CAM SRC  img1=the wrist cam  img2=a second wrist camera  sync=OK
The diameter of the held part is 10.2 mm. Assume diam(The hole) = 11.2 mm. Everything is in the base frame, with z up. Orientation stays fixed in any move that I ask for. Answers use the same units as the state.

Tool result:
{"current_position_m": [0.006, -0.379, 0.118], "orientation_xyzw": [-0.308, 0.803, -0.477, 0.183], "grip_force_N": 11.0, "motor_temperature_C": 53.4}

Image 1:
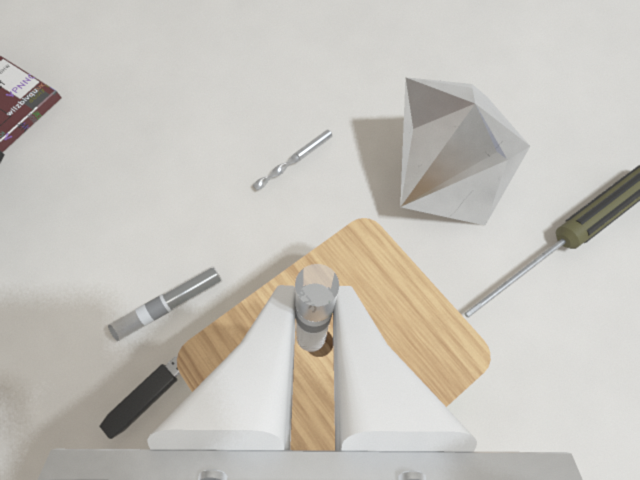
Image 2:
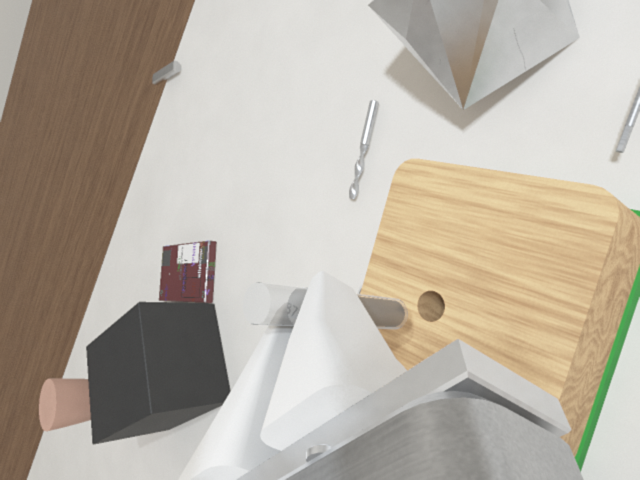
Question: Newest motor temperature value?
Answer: 53.4 C
